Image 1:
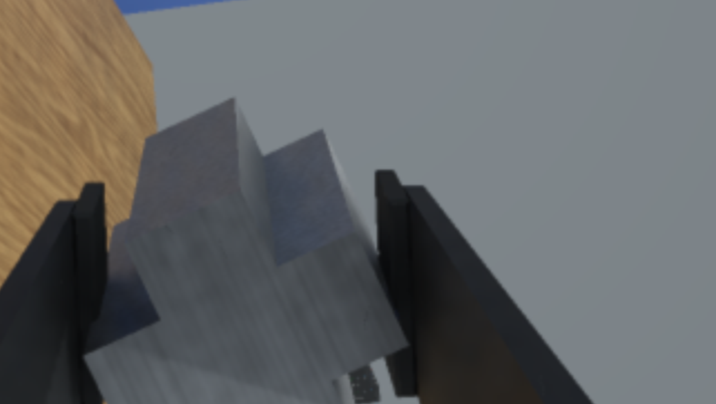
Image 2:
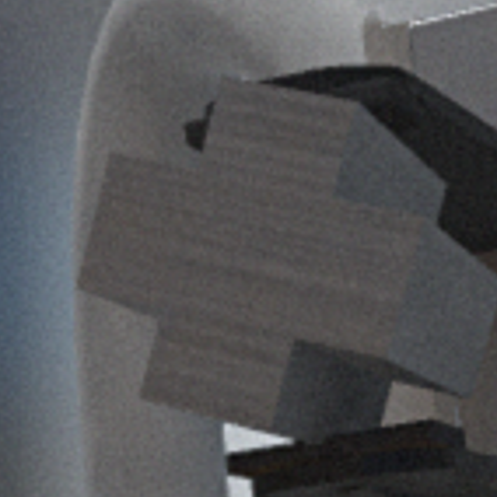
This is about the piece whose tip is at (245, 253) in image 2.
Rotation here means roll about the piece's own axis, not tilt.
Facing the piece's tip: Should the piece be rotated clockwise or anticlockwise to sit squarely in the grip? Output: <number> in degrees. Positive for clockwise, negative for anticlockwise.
-23
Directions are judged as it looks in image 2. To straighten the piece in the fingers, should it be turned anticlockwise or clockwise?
Anticlockwise
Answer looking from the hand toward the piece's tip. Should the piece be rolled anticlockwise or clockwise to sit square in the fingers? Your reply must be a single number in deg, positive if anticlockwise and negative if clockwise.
-23
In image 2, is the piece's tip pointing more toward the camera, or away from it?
Toward
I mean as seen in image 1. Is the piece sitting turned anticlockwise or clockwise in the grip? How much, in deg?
Anticlockwise, 23°
